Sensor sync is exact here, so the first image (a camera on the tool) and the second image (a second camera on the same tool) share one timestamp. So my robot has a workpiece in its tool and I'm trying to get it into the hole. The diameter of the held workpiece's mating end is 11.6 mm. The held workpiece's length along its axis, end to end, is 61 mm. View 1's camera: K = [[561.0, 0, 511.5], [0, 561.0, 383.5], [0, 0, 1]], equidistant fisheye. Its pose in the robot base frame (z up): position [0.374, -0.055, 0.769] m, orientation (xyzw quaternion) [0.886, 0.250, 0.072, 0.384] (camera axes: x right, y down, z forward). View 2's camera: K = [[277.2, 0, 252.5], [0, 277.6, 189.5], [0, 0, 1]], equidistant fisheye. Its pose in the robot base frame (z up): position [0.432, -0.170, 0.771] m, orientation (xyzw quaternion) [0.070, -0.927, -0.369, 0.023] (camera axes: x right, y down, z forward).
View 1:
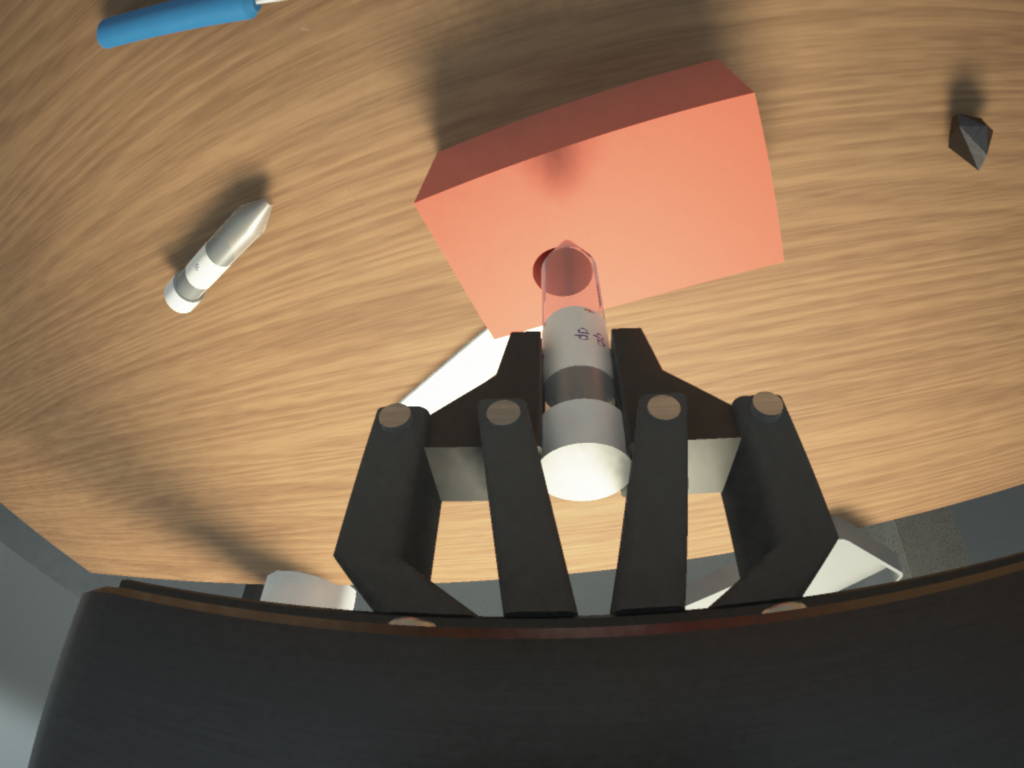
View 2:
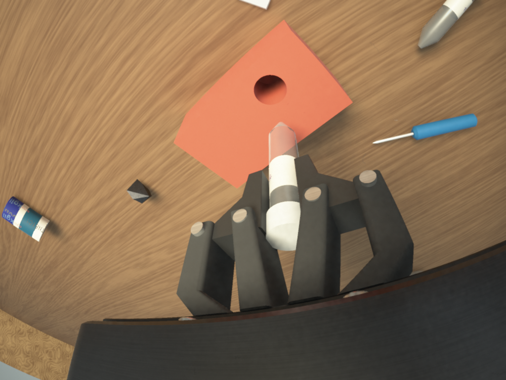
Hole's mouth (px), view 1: (562, 272)
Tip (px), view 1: (567, 245)
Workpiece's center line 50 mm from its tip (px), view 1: (580, 414)
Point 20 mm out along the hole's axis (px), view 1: (563, 323)
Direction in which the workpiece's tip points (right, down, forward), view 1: [0.03, -0.71, 0.71]
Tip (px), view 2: (281, 124)
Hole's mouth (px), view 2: (270, 90)
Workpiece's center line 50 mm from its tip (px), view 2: (287, 208)
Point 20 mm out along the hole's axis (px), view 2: (272, 109)
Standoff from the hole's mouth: 9.4 mm
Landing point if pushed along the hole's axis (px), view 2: (279, 114)
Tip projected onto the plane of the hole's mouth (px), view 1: (566, 224)

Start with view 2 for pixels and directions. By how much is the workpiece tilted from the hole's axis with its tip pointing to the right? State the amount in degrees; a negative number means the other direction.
1.6

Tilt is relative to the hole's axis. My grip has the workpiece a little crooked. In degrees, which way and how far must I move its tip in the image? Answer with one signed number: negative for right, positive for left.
1.6°

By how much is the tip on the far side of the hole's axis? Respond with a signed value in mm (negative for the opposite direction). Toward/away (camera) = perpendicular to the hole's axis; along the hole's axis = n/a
13.5

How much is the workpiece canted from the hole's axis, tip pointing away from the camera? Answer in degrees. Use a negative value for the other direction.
-1.3

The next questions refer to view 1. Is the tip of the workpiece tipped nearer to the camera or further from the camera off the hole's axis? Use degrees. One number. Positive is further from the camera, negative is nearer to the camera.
0.8

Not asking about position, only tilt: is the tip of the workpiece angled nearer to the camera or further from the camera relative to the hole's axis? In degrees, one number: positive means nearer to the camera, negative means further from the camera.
-0.8
